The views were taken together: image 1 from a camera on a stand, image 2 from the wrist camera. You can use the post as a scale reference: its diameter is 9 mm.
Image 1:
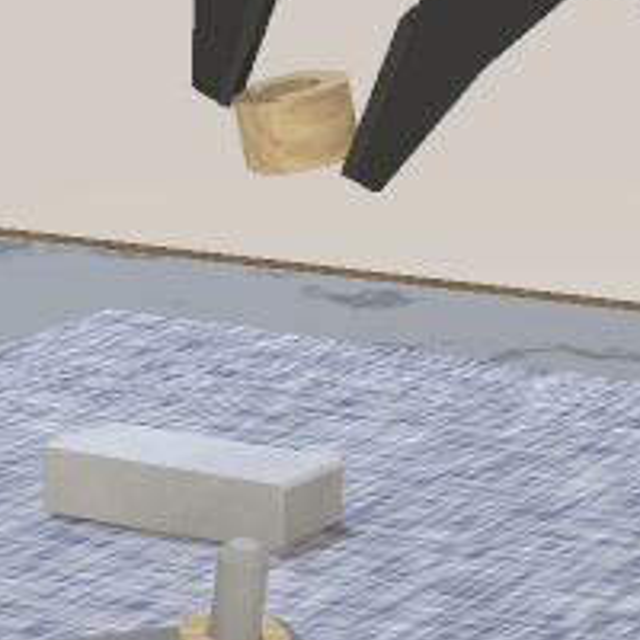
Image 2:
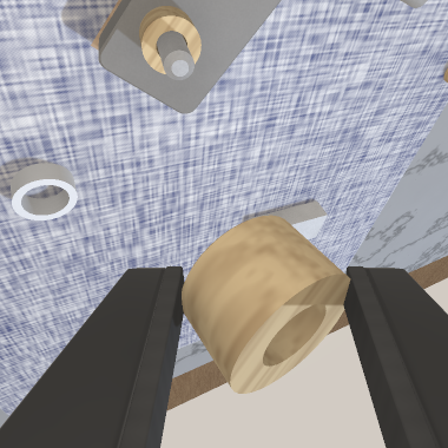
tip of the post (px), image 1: (245, 544)
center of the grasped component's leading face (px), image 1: (304, 157)
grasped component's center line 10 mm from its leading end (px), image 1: (291, 97)
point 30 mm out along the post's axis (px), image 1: (264, 384)
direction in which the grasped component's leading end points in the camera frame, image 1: [0.16, 0.90, 0.42]
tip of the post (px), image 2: (180, 68)
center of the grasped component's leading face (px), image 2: (239, 269)
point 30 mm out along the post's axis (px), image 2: (200, 121)
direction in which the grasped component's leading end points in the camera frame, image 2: [-0.56, -0.51, 0.65]
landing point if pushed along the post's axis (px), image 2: (172, 68)
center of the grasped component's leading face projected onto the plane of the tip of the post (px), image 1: (257, 547)

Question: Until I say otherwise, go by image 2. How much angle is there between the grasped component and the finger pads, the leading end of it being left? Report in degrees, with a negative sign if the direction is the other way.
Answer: 35

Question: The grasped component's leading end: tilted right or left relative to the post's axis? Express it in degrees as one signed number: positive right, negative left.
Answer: -19

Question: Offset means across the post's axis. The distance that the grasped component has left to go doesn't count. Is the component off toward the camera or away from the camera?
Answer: toward the camera

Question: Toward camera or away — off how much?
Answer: 0.7 mm toward the camera.
